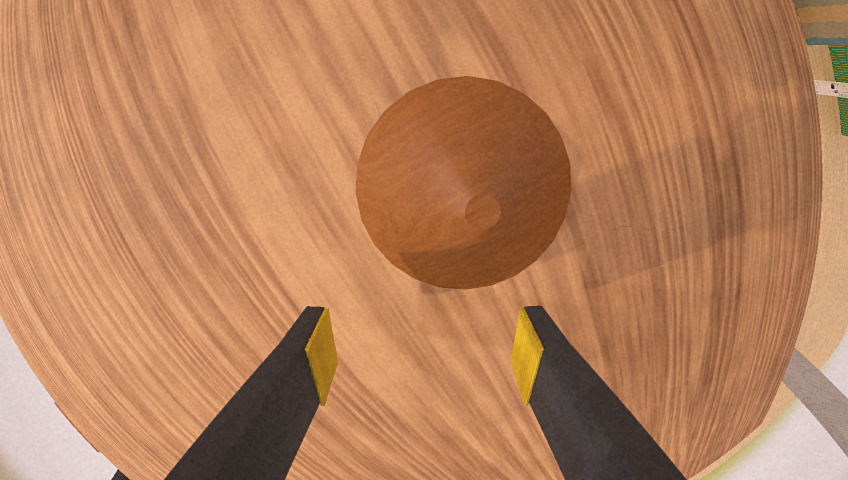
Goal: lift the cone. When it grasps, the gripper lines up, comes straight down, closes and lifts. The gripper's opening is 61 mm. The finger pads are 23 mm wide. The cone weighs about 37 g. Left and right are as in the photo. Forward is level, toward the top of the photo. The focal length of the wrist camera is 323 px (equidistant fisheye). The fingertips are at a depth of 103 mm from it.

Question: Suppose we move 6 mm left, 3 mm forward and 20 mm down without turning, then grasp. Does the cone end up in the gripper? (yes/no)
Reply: no

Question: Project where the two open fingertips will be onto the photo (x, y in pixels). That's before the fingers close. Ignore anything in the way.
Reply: (330, 299) and (489, 300)

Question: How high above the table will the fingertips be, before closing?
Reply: 10 mm
